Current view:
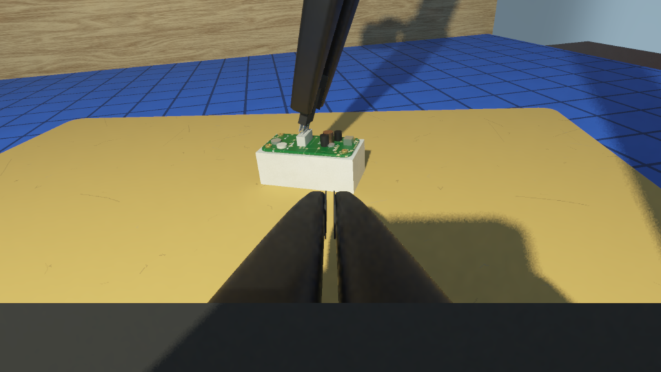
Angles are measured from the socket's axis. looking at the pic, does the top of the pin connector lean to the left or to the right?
right
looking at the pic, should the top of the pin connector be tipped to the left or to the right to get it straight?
left
